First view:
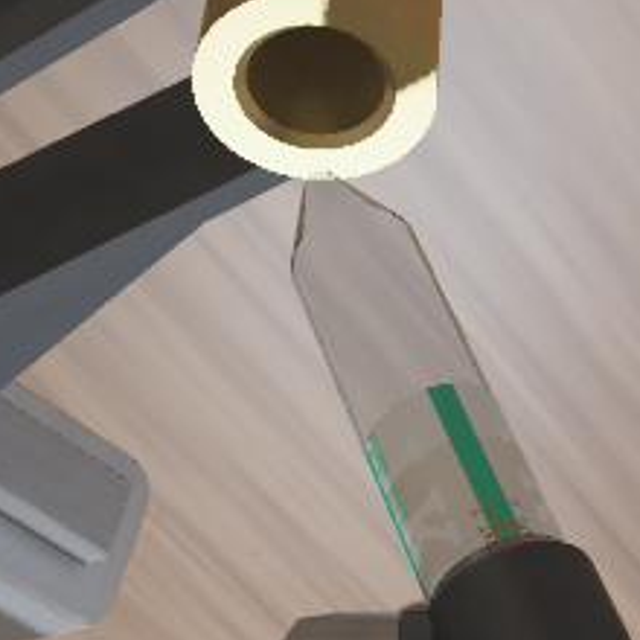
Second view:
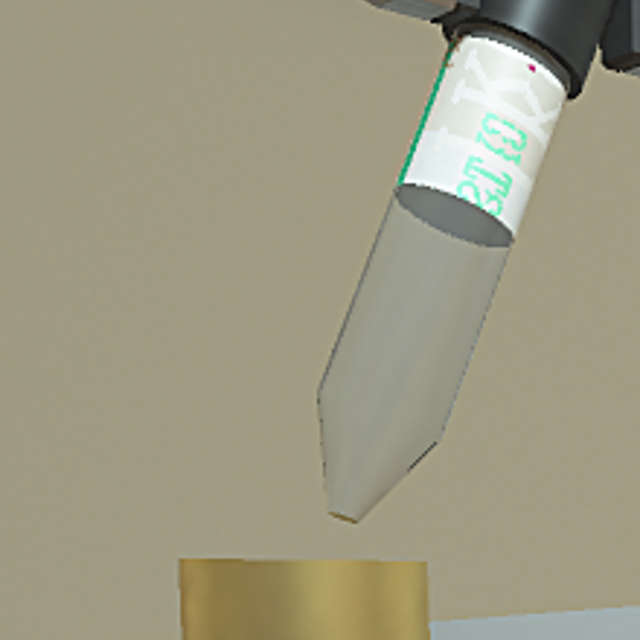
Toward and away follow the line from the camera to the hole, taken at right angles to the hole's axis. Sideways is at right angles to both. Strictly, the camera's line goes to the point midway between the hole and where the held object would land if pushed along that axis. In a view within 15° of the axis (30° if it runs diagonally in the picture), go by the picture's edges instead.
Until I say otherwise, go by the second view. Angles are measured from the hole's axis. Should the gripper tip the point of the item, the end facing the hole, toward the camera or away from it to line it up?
Away from it
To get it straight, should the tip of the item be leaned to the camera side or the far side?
Lean it 8° to the far side.
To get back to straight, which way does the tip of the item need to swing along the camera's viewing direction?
Away from the camera
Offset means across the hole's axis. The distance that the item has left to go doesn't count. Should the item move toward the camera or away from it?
away
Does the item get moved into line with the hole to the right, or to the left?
left
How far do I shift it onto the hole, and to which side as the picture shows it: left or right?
2.7 mm to the left
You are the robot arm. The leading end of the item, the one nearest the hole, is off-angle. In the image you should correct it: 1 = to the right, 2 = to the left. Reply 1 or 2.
1
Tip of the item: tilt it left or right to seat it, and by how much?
Right by 20°
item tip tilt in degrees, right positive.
-20
